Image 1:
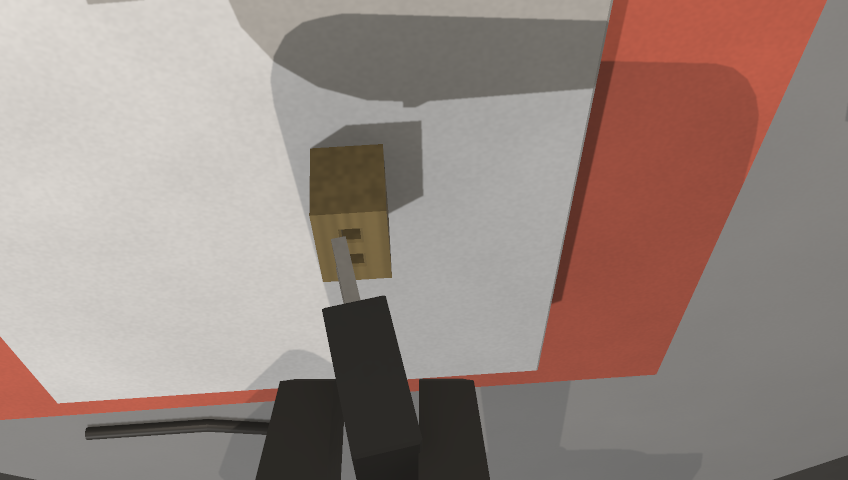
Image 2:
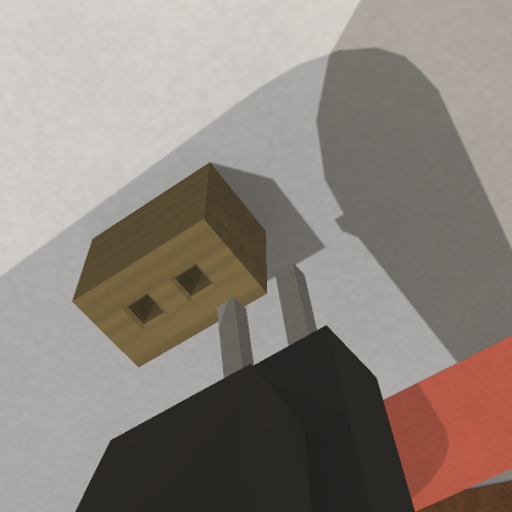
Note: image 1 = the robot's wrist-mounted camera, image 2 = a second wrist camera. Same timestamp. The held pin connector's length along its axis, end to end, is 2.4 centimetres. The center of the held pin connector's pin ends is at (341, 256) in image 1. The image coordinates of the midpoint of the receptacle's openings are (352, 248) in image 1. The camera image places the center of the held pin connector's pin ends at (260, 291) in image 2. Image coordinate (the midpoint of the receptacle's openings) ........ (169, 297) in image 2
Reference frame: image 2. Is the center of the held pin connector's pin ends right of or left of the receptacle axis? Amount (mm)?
right, 6.9 mm

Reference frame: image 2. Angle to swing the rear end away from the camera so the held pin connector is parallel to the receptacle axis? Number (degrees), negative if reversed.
-7

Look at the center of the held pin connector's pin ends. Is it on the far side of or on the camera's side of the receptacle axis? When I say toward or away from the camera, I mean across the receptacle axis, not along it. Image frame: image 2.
camera's side

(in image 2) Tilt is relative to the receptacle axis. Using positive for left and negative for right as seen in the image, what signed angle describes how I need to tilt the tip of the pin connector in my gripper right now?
-7°
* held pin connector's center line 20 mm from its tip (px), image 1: (380, 430)
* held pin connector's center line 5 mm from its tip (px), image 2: (268, 341)
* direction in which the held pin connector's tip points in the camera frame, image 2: [-0.10, -0.64, 0.76]
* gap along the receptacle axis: 7.7 mm
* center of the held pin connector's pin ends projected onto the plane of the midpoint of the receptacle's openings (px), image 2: (259, 235)
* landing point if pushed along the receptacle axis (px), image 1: (340, 198)

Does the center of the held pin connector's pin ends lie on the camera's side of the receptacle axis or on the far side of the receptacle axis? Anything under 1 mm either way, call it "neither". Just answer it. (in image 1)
camera's side

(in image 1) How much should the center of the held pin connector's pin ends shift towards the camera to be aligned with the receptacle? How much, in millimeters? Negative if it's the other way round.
-9.5
